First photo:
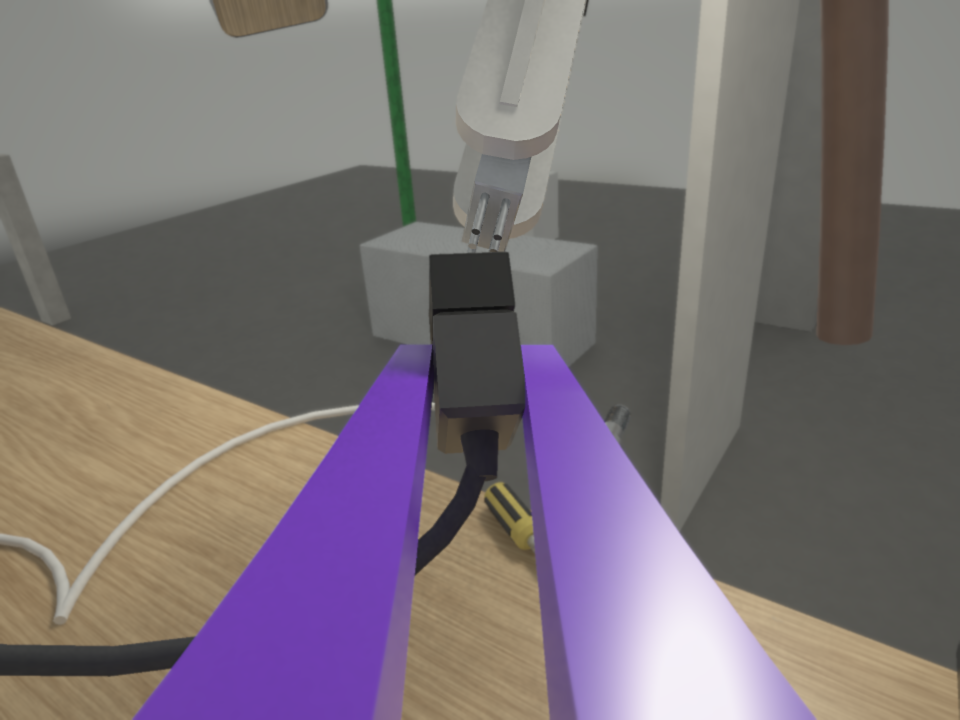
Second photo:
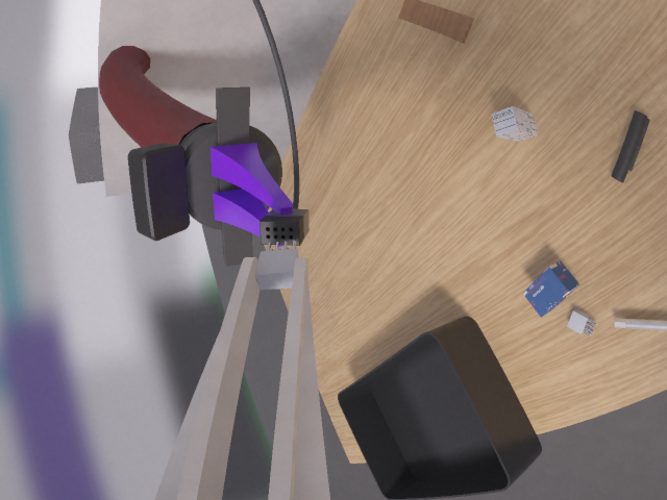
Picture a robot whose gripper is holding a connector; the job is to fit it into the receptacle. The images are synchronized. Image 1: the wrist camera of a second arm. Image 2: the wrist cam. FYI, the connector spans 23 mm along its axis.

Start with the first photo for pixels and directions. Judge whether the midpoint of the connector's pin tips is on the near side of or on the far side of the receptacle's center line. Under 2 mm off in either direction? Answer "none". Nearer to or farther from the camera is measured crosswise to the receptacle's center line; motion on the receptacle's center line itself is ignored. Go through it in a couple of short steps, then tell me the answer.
The first photo: tip at (481, 255), receptacle at (465, 284)
The second photo: tip at (282, 245), receptacle at (279, 233)
Let g be the gap along the axis, d the offset away from the first photo's camera, and s the offset to the right in the first photo
s ≈ 2.9 mm
In the first photo it looks 4.3 mm out along the axis: 0.86 g - 0.5 d + 0.01 s = 4.3
In the second photo it looks 4.7 mm across the axis (right is positive): 0.82 d + 0.58 s = 4.7
Solving: g = 7.1 mm, d = 3.7 mm
Final answer: far side
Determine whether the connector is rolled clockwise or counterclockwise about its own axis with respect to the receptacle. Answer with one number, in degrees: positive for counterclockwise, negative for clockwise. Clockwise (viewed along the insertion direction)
5
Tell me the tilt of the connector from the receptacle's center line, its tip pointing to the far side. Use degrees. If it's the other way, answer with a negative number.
-9
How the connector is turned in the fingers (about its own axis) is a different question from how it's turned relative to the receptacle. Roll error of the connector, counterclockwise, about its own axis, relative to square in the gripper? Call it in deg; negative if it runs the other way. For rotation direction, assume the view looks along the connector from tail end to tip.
6
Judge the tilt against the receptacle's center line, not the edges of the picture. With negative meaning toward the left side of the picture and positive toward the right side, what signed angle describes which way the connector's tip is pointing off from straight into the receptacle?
-16°
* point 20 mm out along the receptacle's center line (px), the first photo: (455, 179)
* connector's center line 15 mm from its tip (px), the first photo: (497, 190)
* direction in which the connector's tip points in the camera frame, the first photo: [-0.19, 0.84, -0.51]
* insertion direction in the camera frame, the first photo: [0.09, 0.91, -0.40]
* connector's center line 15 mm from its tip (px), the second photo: (278, 268)
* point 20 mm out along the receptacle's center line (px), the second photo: (266, 248)
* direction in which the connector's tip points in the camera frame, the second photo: [0.00, -0.60, 0.80]
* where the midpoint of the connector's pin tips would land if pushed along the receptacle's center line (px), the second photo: (286, 240)
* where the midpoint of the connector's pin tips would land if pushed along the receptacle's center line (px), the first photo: (485, 294)
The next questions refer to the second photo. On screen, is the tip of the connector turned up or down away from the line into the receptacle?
up
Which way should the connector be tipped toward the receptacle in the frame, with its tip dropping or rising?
dropping
